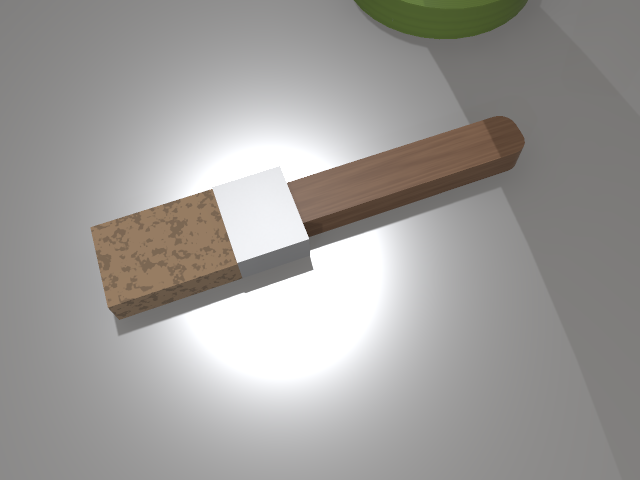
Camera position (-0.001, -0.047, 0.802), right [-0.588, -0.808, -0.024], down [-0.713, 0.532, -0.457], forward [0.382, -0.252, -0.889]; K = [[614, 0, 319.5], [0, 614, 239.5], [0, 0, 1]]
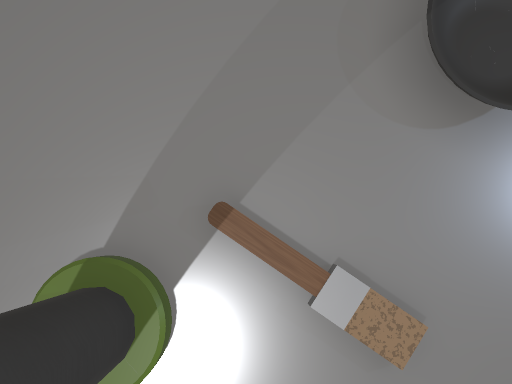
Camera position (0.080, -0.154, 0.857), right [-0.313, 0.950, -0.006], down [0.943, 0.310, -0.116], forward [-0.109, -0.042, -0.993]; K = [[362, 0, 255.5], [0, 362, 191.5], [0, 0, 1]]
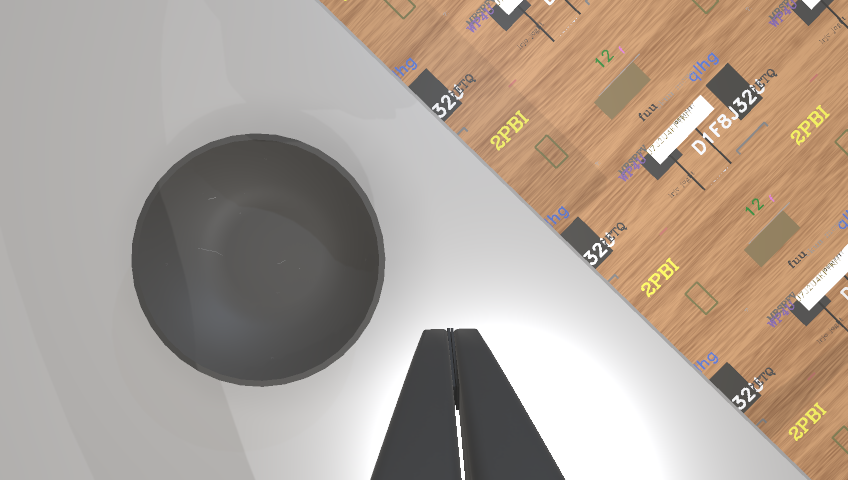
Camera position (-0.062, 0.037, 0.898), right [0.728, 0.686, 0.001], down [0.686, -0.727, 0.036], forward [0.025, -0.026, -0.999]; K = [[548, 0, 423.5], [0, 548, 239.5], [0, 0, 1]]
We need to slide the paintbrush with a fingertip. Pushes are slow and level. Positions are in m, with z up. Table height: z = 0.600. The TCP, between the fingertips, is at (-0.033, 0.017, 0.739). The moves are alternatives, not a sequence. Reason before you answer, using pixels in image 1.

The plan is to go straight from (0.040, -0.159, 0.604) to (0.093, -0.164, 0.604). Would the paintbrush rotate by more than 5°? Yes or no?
Center of mass: (295, 210)
Path: (520, 244) to (432, 140)
Looking along the push, its line passes 0.062 m right of the center of mass.
Pushing on the right turns it counterclockwise.
Answer: Yes

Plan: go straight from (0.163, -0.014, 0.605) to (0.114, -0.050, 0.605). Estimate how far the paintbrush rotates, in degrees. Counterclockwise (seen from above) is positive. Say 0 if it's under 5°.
Center of mass: (295, 210)
Path: (2, 215) to (150, 257)
Looking along the push, its line passes 0.032 m right of the center of mass.
Pushing on the right turns it counterclockwise.
Answer: 8

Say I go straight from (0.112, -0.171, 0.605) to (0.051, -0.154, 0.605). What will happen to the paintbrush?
Center of mass: (295, 210)
Path: (416, 100) to (488, 229)
Looking along the push, its line passes 0.063 m left of the center of mass.
Pushing on the left turns it clockwise.
Answer: It slides, and turns clockwise by about 25° (seen from above).

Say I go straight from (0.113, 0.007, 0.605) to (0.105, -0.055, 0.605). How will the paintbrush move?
Center of mass: (295, 210)
Path: (3, 352) to (177, 268)
The line of the push goes through the center of mass.
That leaves almost no lever to turn it.
Answer: It slides along with almost no turn.
